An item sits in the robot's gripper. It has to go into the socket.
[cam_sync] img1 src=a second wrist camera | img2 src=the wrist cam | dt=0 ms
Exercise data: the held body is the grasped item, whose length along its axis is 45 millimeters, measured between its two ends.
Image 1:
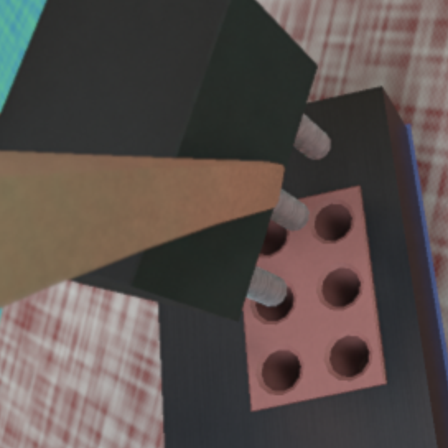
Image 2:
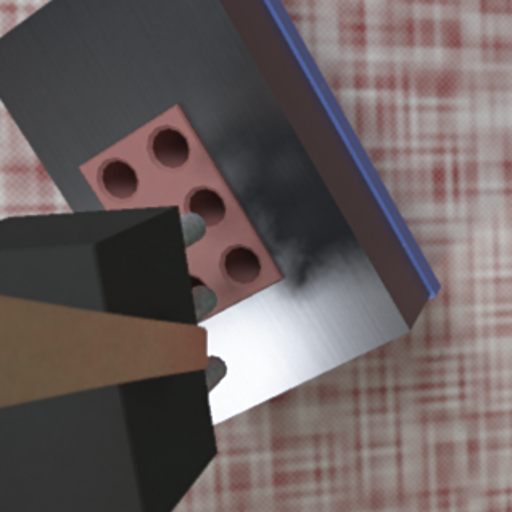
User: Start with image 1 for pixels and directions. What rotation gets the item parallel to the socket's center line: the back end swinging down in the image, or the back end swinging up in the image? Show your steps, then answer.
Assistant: Tip at x=261, y=209
30 mm back along its center line: x=162, y=150
If it were straight, that would be at x=178, y=143
The difference has a component of 5.8 px down in the image
At about 7.23 px/mm, that's 5.8 / 7.23 = 0.8 mm
Its back end leans asin(0.8 / 30) = 2° that way, so its tip points up in the image
Answer: Up

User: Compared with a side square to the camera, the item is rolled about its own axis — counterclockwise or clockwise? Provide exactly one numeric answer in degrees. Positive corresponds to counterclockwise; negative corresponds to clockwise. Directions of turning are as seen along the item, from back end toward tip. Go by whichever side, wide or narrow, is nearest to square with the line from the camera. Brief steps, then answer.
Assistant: Across its tip, its midline runs from x=235, y=293 to x=286, y=130
Square to the camera, that would run from x=214, y=284 to x=307, y=138
So it's rolled about 17° counterclockwise
Answer: 17

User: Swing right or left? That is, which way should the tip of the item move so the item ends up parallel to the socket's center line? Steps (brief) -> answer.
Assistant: Tip at x=261, y=209
30 mm back along its center line: x=162, y=150
If it were straight, that would be at x=178, y=143
The difference has a component of 16.3 px left
At about 7.26 px/mm, that's 16.3 / 7.26 = 2.2 mm
Its back end leans asin(2.2 / 30) = 4° that way, so its tip points right
Answer: Left

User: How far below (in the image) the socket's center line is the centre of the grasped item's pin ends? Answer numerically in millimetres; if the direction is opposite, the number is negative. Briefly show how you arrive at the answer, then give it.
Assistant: Tip at x=261, y=209, socket at x=306, y=293
Gap along the axis ≈ 17.9 mm
Pushed straight in, it lands at x=298, y=239
Its miss has a component of 54.9 px up in the image
Scale that way ≈ 5.6 px/mm
Offset = 54.9 / 5.6 = 9.8 mm
Answer: -9.8

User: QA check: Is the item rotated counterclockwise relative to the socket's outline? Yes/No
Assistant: No

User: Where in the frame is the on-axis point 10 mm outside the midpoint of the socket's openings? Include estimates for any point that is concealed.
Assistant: x=287, y=280

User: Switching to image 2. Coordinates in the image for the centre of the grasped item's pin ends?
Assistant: x=168, y=301

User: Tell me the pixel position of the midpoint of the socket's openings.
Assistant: x=179, y=223

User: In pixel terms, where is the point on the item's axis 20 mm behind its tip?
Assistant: x=115, y=338

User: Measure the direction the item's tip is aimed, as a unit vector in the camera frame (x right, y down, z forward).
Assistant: [0.14, -0.30, 0.94]

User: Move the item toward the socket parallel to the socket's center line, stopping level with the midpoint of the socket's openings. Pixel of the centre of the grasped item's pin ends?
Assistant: x=211, y=270

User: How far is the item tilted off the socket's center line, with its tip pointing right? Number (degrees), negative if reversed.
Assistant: -4
